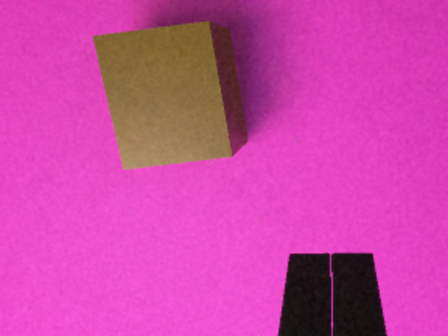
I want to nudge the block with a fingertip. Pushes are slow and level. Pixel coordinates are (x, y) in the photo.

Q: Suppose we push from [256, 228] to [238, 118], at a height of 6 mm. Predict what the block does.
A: It slides, and turns counterclockwise by about 15° (seen from above).
